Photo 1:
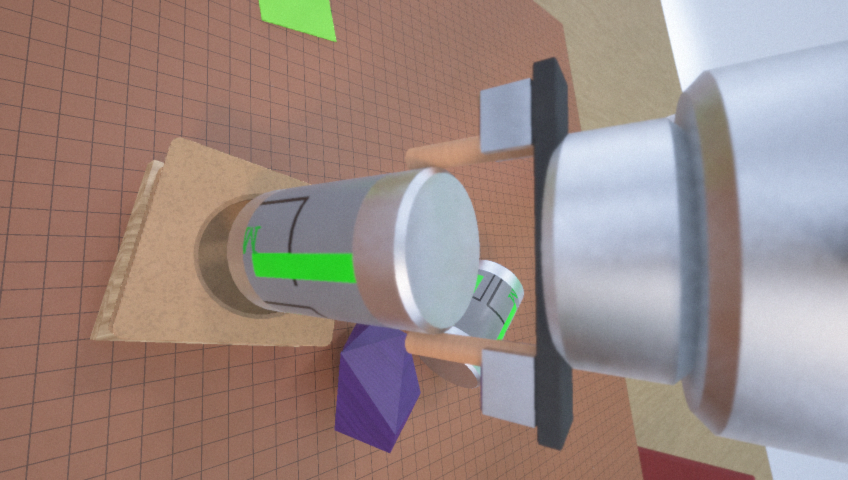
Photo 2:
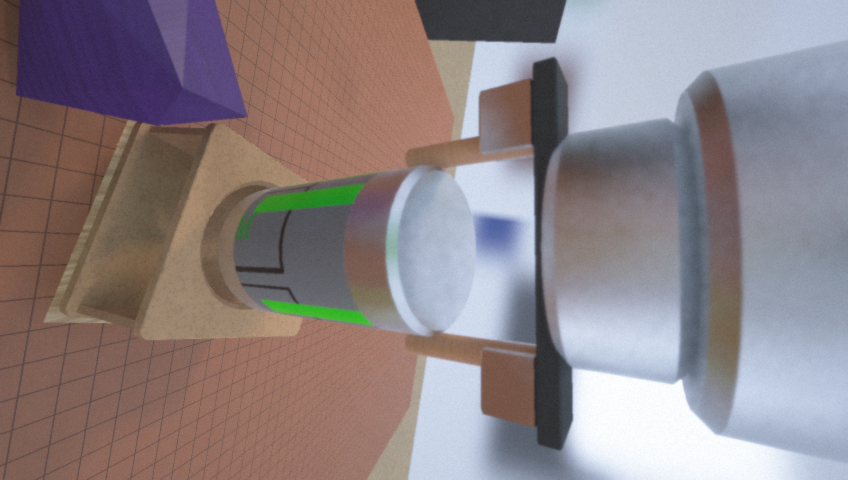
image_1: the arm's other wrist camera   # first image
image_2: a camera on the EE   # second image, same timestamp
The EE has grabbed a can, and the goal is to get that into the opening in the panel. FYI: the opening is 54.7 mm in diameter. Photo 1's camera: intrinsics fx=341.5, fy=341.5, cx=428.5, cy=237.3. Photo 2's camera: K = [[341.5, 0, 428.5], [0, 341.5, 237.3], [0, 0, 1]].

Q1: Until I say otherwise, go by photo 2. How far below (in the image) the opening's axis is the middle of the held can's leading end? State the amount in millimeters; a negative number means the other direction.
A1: 0.7

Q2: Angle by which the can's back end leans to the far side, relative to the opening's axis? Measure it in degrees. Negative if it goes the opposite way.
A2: -15

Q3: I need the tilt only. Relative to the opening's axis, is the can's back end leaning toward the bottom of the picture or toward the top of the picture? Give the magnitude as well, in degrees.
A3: 6° up

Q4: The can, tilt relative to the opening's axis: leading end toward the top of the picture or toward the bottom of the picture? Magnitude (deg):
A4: 6° down

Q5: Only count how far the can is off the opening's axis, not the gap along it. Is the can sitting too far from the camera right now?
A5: No
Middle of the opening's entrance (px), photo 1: [268, 254]
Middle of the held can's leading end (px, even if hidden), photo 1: [285, 250]
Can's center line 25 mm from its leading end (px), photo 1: [324, 250]
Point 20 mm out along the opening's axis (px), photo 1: [285, 248]
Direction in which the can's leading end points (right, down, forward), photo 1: [-0.85, 0.02, 0.52]
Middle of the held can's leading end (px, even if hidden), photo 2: [278, 250]
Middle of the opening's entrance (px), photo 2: [260, 245]
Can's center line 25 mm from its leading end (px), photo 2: [317, 250]
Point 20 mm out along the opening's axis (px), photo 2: [296, 251]
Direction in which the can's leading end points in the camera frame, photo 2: [-0.85, 0.02, 0.52]
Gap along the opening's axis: 12.8 mm
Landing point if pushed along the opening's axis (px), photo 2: [255, 246]
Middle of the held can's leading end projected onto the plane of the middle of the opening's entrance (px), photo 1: [274, 253]

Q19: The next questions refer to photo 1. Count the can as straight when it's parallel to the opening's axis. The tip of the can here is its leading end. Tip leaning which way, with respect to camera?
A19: Toward the camera.

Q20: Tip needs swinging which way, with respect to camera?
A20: Away from the camera.
